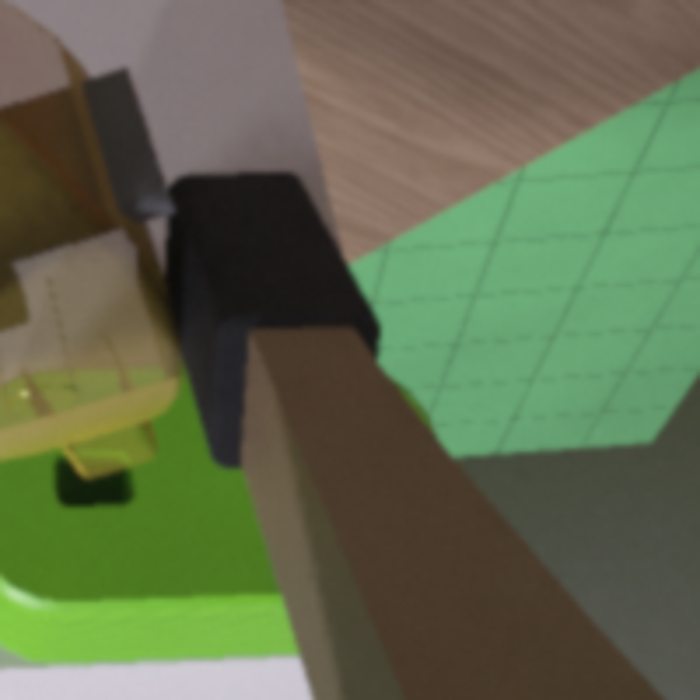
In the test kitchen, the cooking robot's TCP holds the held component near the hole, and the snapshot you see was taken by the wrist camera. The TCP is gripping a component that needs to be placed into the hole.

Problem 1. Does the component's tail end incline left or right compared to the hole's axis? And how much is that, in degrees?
14° left
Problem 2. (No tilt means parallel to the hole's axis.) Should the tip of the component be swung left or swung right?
It should be swung left.
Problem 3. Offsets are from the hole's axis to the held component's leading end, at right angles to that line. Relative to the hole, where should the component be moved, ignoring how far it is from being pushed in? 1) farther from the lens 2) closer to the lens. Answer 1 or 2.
1
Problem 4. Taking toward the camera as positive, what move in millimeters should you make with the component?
-5 mm
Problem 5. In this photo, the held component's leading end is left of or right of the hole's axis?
right
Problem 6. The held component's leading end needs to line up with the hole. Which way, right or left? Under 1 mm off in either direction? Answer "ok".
left
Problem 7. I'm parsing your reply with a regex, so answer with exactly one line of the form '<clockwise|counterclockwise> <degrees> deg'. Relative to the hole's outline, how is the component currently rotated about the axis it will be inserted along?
counterclockwise 8 deg
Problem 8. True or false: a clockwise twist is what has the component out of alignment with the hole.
False
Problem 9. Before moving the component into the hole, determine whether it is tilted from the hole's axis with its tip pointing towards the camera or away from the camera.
away
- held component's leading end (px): (115, 443)
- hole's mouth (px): (93, 478)
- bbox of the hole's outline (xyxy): [52, 450, 136, 508]
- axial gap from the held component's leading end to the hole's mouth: 21 mm
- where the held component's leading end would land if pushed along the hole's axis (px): (100, 521)
